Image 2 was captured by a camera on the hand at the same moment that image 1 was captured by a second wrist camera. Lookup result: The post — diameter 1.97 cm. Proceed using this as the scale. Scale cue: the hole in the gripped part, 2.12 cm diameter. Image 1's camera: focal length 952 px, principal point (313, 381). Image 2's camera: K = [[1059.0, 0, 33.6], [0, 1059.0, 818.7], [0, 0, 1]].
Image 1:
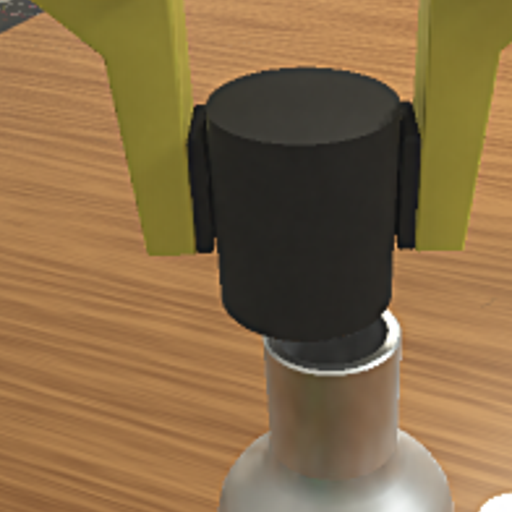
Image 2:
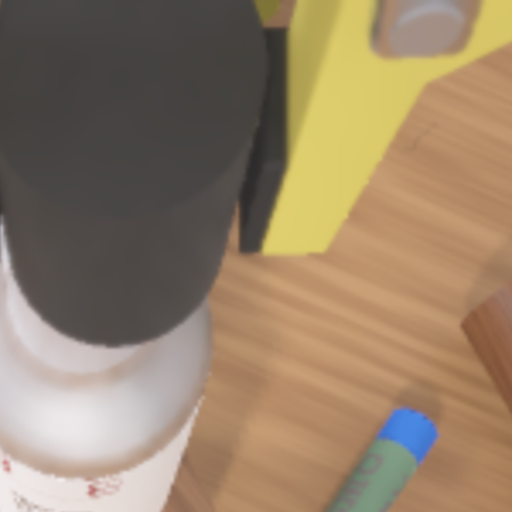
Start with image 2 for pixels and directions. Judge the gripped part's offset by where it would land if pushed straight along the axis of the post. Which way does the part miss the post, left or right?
right
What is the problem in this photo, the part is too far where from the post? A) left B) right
B
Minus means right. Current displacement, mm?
-4 mm
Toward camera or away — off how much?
4 mm toward the camera.
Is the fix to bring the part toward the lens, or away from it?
Away from the lens, 4 mm.
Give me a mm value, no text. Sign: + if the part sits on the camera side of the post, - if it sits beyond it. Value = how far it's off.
4
